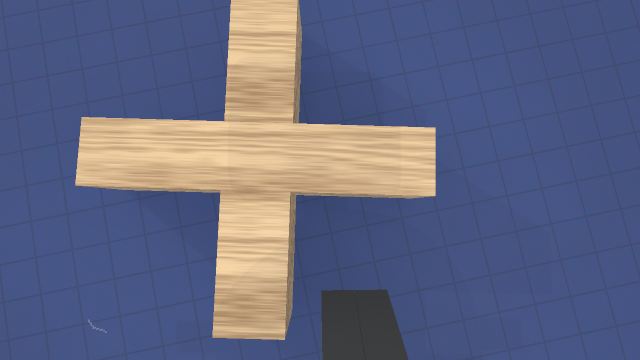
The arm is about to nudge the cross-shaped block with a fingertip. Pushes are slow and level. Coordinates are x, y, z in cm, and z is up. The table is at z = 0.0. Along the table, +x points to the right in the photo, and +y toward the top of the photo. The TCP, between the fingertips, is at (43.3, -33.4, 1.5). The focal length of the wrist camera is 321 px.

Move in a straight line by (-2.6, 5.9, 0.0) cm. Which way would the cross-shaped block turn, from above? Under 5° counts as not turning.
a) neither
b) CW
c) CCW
c
